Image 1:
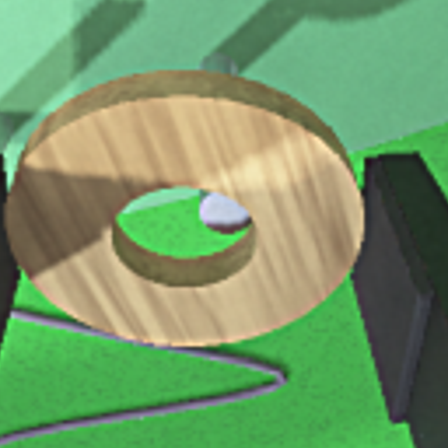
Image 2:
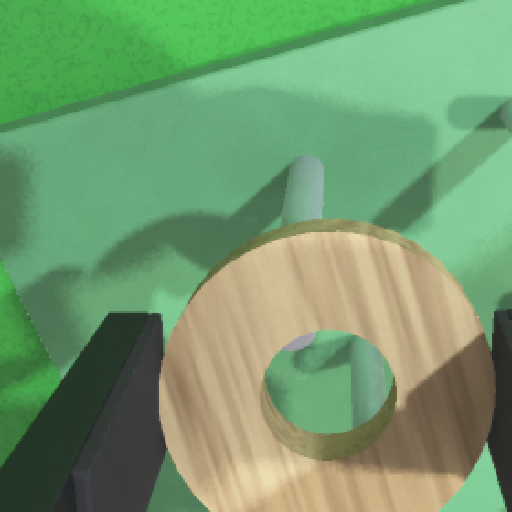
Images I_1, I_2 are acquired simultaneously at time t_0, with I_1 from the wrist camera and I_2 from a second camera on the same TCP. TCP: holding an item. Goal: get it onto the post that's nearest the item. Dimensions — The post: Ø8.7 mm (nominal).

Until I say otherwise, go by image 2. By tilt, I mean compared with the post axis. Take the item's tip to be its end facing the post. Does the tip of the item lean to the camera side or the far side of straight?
It leans to the far side, by 12°.
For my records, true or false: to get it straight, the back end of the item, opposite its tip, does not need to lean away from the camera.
False
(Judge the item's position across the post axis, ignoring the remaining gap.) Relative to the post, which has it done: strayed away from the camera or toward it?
away
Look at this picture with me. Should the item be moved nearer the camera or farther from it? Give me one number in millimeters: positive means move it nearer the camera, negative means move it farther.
+3.5 mm
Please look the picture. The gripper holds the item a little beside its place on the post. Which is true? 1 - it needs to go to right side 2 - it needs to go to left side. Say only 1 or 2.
2
